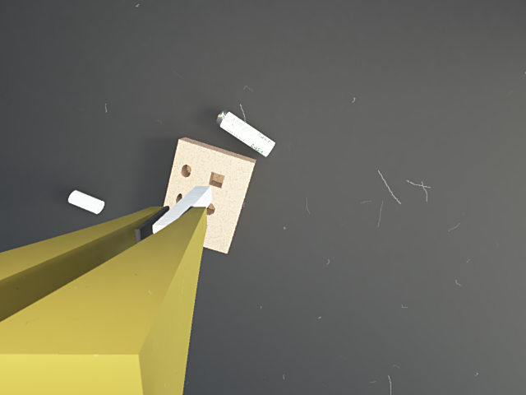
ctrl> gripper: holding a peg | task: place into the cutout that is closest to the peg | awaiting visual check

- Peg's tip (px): [203, 193]
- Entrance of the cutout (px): [216, 180]
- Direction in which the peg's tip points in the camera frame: [0.01, -0.27, 0.96]
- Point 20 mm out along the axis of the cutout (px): [210, 186]

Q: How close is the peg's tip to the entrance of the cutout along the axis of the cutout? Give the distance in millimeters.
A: Hard to tell from this far: probably 27 to 54 mm. A closer look would help.
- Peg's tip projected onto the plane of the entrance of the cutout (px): [216, 179]
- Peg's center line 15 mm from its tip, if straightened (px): [198, 199]

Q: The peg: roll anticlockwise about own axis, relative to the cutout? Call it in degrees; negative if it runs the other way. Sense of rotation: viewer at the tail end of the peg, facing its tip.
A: 17.5

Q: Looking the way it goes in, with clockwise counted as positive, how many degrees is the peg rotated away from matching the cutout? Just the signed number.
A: -17.5

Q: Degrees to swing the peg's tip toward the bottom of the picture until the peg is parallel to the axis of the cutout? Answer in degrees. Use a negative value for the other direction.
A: 0.0

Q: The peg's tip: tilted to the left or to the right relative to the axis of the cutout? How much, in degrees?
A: 0.0°
